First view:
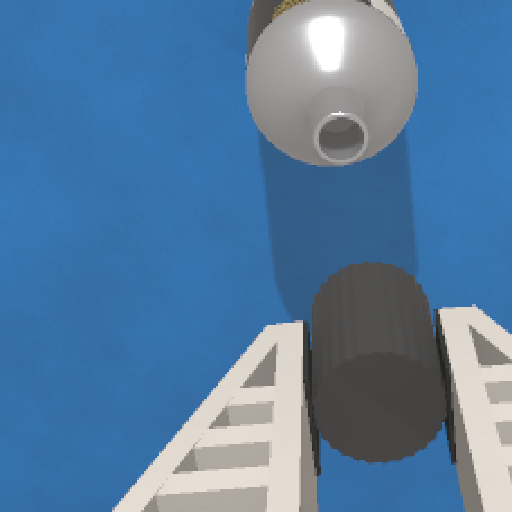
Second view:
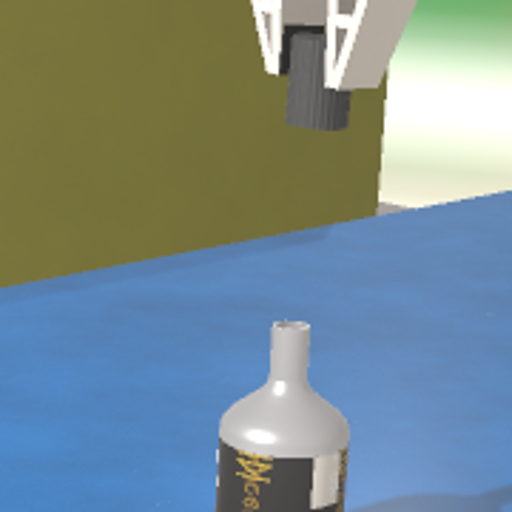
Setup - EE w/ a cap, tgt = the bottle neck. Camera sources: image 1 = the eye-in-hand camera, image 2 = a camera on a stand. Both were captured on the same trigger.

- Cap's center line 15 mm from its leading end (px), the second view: [321, 71]
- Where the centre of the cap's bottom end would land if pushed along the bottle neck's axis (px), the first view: [344, 161]
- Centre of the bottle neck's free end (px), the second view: [291, 325]
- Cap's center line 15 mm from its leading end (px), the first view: [375, 368]
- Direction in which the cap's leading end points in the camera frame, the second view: [-0.10, 0.94, 0.31]
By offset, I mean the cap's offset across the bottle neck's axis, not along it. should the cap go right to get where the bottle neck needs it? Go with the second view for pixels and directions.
no
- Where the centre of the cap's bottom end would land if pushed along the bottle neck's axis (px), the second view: [303, 323]
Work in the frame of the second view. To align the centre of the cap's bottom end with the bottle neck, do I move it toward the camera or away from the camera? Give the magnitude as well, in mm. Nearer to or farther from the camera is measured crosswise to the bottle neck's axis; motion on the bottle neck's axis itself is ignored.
3.4 mm toward
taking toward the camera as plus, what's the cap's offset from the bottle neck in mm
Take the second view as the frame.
-3.4 mm
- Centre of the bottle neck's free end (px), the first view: [341, 138]
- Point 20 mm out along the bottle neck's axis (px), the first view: [348, 180]
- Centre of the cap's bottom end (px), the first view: [370, 312]
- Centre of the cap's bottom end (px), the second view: [316, 124]
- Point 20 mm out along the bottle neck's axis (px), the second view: [295, 258]
